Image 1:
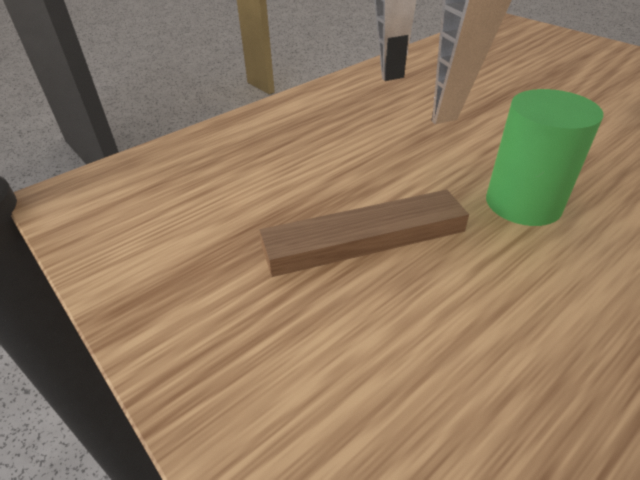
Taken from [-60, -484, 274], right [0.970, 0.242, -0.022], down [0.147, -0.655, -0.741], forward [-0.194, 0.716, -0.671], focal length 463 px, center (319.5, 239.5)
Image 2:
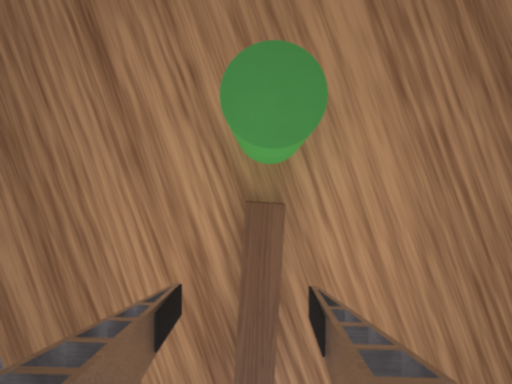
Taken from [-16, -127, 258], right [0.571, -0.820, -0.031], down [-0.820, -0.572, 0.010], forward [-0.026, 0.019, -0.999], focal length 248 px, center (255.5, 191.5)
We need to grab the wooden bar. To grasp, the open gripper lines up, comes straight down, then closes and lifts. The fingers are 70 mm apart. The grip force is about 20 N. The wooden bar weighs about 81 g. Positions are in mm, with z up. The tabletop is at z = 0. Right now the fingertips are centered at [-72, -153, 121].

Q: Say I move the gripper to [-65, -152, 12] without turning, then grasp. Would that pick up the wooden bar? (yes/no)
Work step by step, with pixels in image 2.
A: Open fingertips: [221, 244] and [291, 245]
Their height above the table: 12 mm
Way in: clear.
The fingers overlap it by 8 mm from their tips.
Width at the pads: 38 mm
Once gripped, the pads press on it head-on.
Weight: about 81 g
Center of mass: [259, 290], 46 mm horizontally from the middle of where it's gripped
The pads can hold that.
Answer: yes
